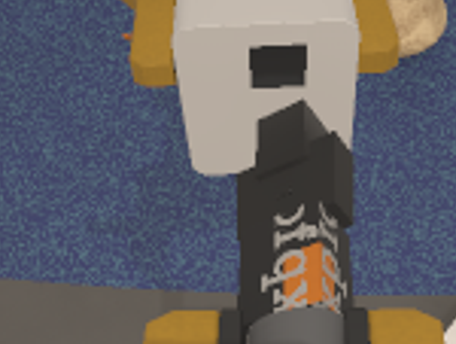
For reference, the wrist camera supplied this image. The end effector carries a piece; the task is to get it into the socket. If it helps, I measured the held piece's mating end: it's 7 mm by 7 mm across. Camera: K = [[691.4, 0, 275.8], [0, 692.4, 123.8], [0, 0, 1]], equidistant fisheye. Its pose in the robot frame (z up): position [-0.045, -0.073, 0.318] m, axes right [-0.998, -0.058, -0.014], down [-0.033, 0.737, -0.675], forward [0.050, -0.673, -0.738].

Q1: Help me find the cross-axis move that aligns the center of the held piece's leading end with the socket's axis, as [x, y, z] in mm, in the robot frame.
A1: [1.6, 0.1, 1.7]
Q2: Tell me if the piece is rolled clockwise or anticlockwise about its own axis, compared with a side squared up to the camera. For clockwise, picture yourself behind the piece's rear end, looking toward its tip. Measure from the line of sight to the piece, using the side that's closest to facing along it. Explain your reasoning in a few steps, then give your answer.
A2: Across its tip, its midline runs from (271, 135) to (317, 115)
Square to the camera, that would run from (267, 125) to (320, 125)
So it's rolled about 30° anticlockwise
Answer: anticlockwise
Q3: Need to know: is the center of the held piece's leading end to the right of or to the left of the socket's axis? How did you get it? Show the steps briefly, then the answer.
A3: Tip at (294, 125), socket at (278, 67)
Gap along the axis ≈ 9.6 mm
Pushed straight in, it lands at (289, 75)
Its miss has a component of 10.7 px to the right
Scale that way ≈ 7.14 px/mm
Offset = 10.7 / 7.14 = 1.5 mm
Answer: right
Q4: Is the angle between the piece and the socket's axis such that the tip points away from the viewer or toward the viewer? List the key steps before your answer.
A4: If it were straight, the piece would be seen about 47° from end-on
It's seen about 42° from end-on
Its rear end leans 47 - 42 = 5° toward the viewer, so its tip points away from the viewer
Answer: away
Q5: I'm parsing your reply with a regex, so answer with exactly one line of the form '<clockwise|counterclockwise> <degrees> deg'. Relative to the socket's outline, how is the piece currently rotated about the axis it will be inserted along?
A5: counterclockwise 31 deg
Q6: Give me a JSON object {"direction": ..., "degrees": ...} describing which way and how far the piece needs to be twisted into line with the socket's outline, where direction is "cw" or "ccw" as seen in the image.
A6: {"direction": "cw", "degrees": 31}
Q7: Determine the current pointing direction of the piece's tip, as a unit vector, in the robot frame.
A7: [0.05, -0.99, -0.11]
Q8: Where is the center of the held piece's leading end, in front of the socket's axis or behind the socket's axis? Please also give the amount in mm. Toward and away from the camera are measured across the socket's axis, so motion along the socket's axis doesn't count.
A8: behind, 1.8 mm
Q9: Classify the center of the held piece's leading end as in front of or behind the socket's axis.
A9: behind
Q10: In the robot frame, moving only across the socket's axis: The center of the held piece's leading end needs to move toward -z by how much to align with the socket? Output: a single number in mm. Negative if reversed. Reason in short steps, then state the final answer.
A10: Move to the right ≈ -1.5 mm, along [-0.99, -0.11, 0.06]
Move away from the viewer ≈ -1.8 mm, along [-0.06, 0.01, -1.00]
z: -1.5 × 0.06 + -1.8 × -1.0 = 1.7 mm
Answer: -1.7
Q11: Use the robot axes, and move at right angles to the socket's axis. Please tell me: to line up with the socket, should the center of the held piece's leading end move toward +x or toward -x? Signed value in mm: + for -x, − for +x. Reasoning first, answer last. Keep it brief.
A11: Move to the right ≈ -1.5 mm, along [-0.99, -0.11, 0.06]
Move away from the viewer ≈ -1.8 mm, along [-0.06, 0.01, -1.00]
x: -1.5 × -0.99 + -1.8 × -0.06 = 1.6 mm
Answer: -1.6
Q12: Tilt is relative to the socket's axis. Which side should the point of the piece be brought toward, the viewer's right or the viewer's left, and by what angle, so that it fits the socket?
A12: The viewer's left, 3°
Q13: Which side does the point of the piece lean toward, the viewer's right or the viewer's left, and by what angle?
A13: The viewer's right, 3°
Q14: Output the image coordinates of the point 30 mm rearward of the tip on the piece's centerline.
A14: (296, 322)
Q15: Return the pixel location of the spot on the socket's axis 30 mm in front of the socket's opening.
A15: (292, 250)
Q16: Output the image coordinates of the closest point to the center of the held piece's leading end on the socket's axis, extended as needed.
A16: (281, 117)
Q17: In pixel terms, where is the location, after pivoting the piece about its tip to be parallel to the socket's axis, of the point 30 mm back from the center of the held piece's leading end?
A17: (312, 334)
